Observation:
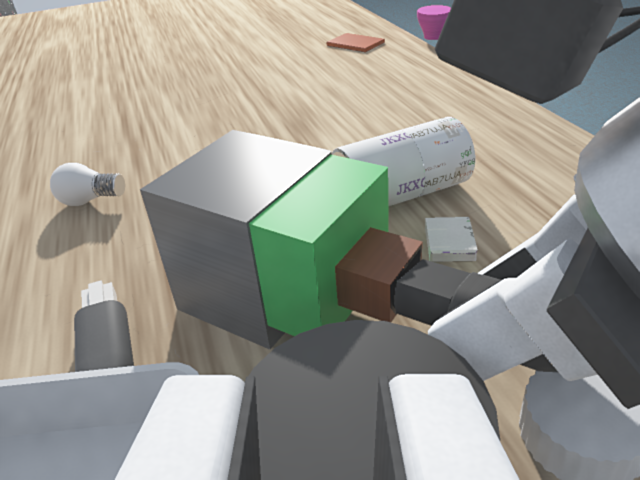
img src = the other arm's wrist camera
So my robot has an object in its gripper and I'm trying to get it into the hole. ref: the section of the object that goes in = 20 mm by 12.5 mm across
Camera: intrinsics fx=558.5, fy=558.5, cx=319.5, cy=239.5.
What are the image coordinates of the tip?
(407, 287)

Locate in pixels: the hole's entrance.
(406, 282)

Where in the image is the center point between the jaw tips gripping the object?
(474, 323)

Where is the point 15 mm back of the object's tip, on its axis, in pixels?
(452, 302)

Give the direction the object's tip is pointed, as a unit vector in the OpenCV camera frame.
[-0.85, -0.26, 0.46]

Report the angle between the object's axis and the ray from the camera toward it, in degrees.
72 deg

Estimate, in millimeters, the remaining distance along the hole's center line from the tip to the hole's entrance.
1.3 mm

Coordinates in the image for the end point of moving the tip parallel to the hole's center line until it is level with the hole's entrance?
(403, 286)

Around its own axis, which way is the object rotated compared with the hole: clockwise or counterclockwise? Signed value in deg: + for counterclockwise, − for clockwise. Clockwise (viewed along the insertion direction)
-15

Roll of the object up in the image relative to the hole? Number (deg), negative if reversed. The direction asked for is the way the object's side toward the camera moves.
15

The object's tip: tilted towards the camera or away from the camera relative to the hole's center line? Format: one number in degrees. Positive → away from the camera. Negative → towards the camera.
0

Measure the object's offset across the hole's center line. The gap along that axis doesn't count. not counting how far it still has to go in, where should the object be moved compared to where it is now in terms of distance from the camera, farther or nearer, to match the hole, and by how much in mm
farther, 1.7 mm

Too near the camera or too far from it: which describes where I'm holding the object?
Too near the camera.
